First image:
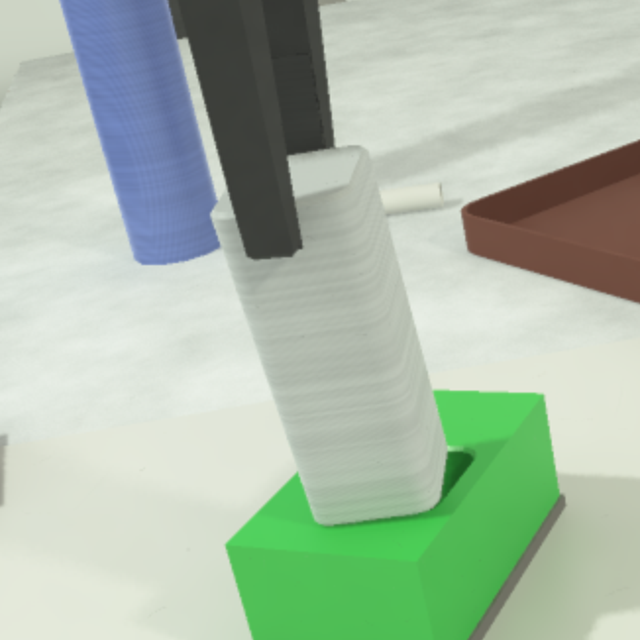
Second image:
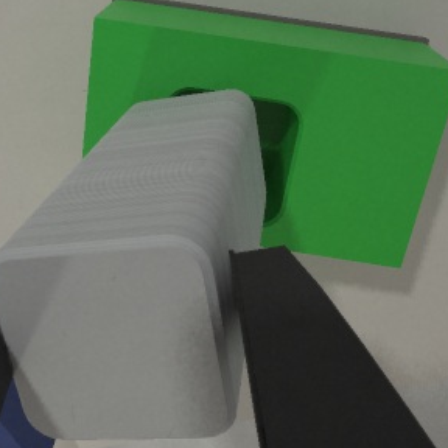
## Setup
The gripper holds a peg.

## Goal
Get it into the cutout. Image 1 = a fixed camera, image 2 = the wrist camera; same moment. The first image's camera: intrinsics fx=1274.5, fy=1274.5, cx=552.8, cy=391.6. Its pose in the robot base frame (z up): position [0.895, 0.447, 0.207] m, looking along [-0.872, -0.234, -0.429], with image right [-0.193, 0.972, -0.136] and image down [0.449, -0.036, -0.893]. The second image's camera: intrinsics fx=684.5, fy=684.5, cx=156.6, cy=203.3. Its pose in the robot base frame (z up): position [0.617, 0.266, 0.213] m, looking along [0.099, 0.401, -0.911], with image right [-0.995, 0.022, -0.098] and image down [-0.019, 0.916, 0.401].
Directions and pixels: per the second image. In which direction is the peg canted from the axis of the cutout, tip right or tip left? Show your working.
Tip at (196, 157)
50 mm back along its center line: (158, 240)
If it were straight, that would be at (184, 247)
The difference has a component of 26.0 px left
At about 5.3 px/mm, that's 26.0 / 5.3 = 4.9 mm
Its tail end leans asin(4.9 / 50) = 6° that way, so its tip points right
Final answer: Right
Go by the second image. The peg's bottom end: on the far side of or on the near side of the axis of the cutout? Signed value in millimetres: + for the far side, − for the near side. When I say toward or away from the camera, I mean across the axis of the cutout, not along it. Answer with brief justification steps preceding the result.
The second image: tip at (196, 157), cutout at (225, 160)
The first image: tip at (383, 484), cutout at (398, 476)
Let g be the gap along the axis, d the offset away from the second image's camera, and s the offset to the right in the second image
s ≈ -7.6 mm
In the second image it looks -0.6 mm out along the axis: 0.34 g + 0.94 d + 0.06 s = -0.6
In the first image it looks -1.2 mm out along the axis: 0.88 g - 0.21 d + 0.42 s = -1.2
Solving: g = 2.1 mm, d = -0.9 mm
Final answer: -0.9
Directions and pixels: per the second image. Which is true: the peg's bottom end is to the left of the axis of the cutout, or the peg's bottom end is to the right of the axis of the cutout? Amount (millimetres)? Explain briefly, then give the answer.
Tip at (196, 157), cutout at (225, 160)
Gap along the axis ≈ 2.0 mm
Pushed straight in, it lands at (196, 154)
Its miss has a component of 29.5 px left
Scale that way ≈ 3.9 px/mm
Offset = 29.5 / 3.9 = 7.6 mm
Final answer: Left, 7.6 mm
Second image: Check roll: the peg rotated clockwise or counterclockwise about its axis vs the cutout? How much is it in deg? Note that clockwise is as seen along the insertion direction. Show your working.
Across its tip, its midline runs from (139, 164) to (256, 150)
Matched to the cutout, that would run from (138, 146) to (255, 168)
So it's rolled about 18° counterclockwise
Final answer: Counterclockwise, 18°
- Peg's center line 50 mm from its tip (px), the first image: (333, 317)
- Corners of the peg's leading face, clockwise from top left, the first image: (336, 460), (445, 444), (435, 511), (317, 528)
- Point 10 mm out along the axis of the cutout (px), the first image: (391, 444)
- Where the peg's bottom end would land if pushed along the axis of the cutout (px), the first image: (385, 491)
